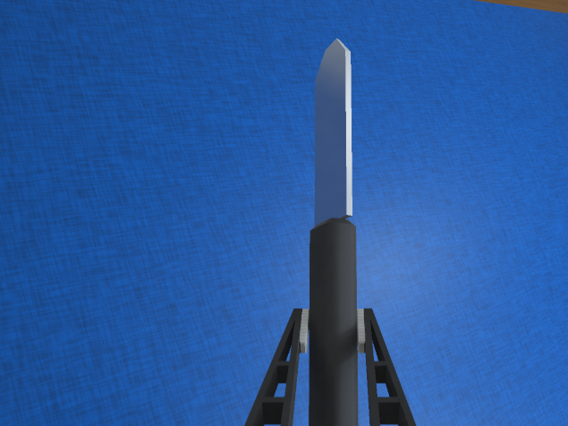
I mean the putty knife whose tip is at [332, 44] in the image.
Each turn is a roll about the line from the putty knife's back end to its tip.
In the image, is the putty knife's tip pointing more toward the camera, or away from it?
Away
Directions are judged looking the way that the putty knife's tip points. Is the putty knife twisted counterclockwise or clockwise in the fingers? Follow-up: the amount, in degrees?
31 degrees clockwise
